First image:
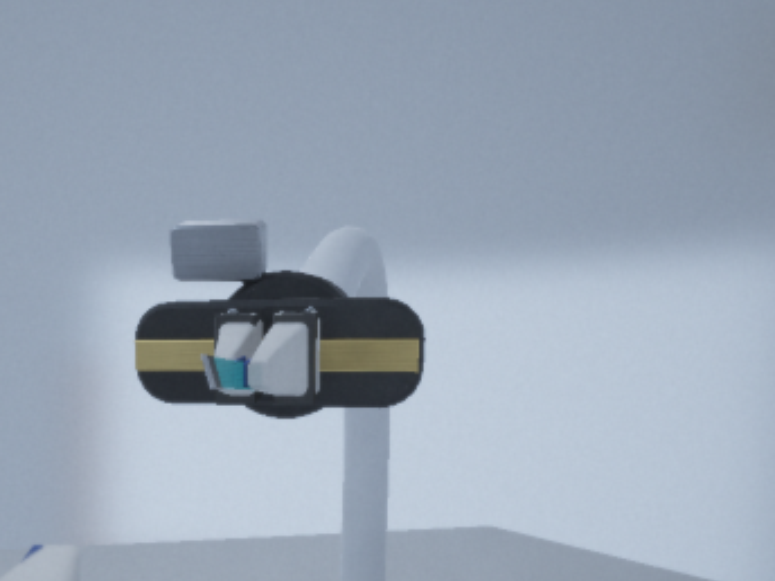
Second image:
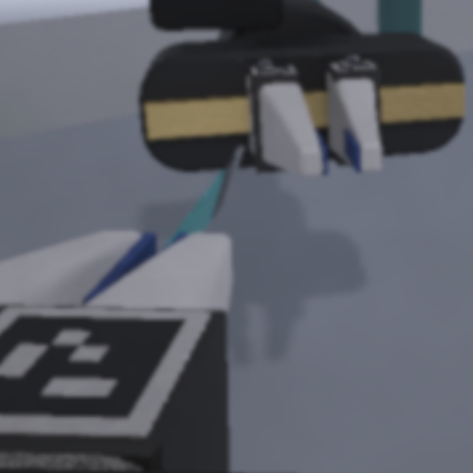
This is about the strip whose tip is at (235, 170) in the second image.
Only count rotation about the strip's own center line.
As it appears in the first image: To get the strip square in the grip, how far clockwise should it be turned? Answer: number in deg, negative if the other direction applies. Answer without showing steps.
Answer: 18
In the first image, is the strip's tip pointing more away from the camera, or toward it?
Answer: toward
